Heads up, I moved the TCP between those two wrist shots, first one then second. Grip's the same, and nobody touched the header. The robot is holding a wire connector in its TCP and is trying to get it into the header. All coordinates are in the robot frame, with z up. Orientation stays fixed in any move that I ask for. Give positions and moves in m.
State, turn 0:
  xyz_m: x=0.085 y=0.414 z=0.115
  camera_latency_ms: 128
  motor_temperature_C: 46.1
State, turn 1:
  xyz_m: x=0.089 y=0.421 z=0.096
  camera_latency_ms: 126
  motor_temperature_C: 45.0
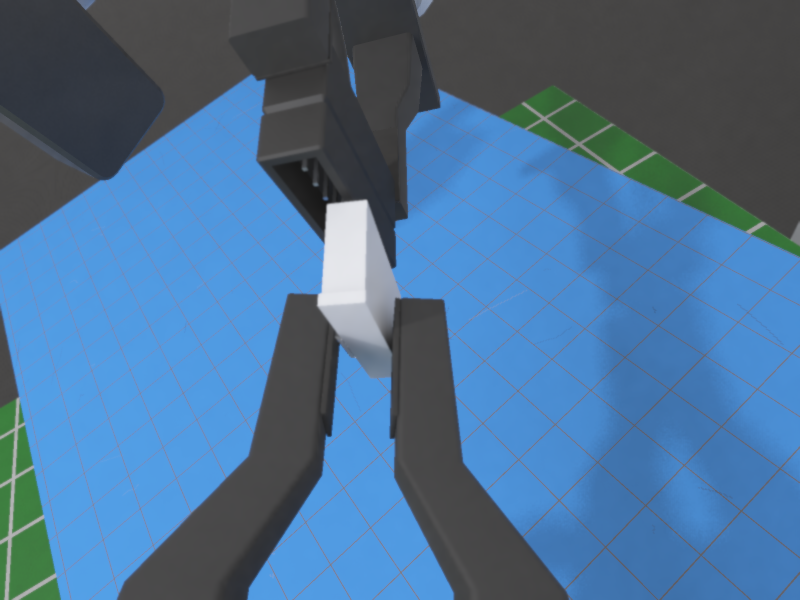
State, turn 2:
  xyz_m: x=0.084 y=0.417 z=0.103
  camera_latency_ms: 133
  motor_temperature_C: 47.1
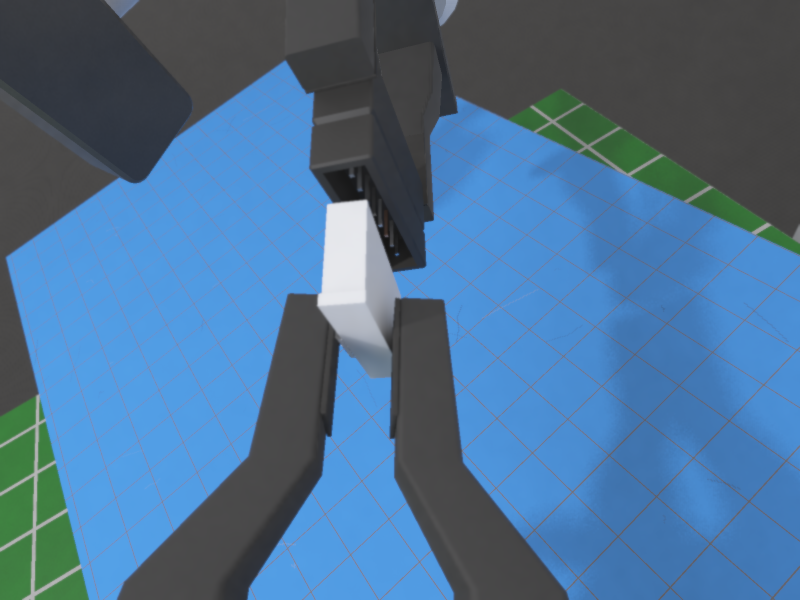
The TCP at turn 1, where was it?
x=0.089 y=0.421 z=0.096
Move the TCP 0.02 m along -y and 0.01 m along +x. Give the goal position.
x=0.094 y=0.397 z=0.103
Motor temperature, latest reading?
47.1 C
